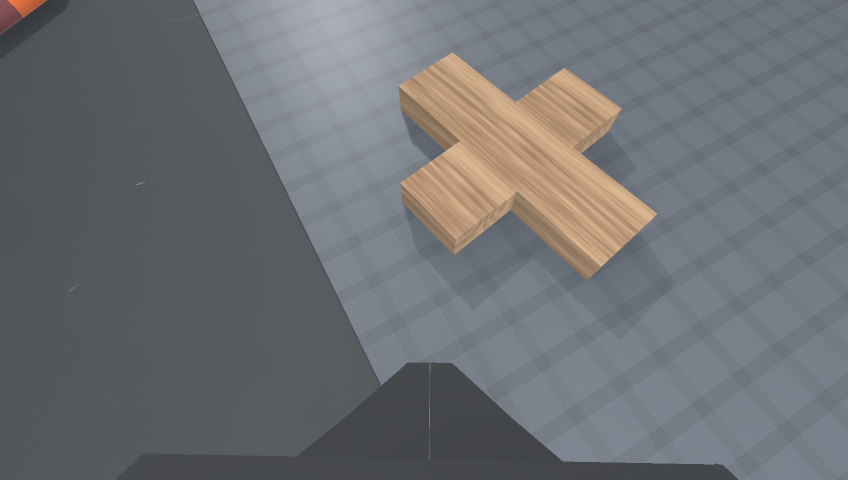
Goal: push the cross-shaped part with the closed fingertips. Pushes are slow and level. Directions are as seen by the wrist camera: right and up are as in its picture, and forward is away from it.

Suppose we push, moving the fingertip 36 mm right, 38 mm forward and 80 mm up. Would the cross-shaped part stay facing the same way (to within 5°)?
Yes.
